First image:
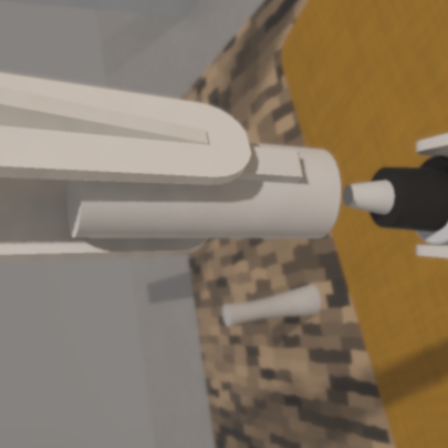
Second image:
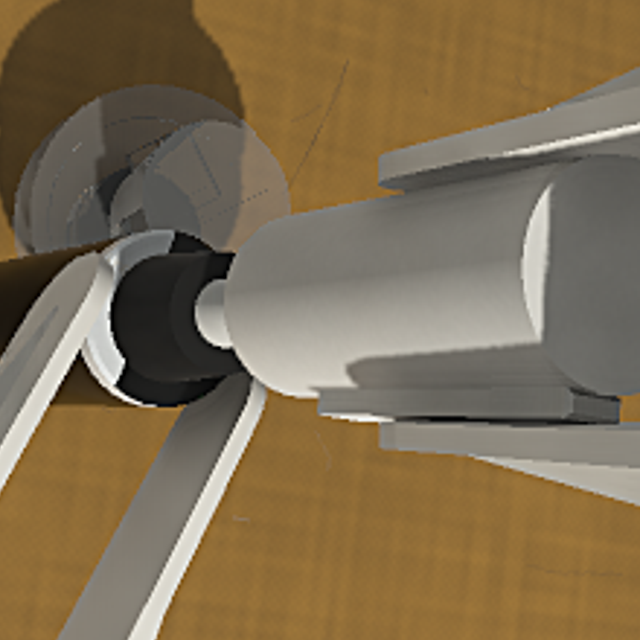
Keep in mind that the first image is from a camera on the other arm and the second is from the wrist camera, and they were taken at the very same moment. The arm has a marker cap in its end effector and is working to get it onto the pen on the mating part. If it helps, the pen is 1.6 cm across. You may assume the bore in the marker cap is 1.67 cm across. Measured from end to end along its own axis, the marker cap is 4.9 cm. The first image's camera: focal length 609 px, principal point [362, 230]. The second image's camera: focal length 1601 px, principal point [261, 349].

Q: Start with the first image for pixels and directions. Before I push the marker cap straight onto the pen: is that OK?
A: Yes. It's lined up and straight, so push it straight on.
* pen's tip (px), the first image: [348, 195]
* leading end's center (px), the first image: [319, 193]
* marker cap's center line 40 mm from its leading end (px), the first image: [128, 184]
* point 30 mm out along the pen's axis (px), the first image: [219, 188]
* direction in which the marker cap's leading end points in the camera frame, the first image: [0.84, 0.01, 0.54]
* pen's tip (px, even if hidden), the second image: [268, 309]
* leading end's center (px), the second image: [302, 305]
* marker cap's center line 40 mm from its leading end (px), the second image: [545, 281]
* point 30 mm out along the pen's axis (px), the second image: [426, 294]
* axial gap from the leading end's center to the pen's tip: 7.4 mm
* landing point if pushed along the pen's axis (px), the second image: [268, 309]
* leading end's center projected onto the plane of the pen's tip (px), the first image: [347, 195]
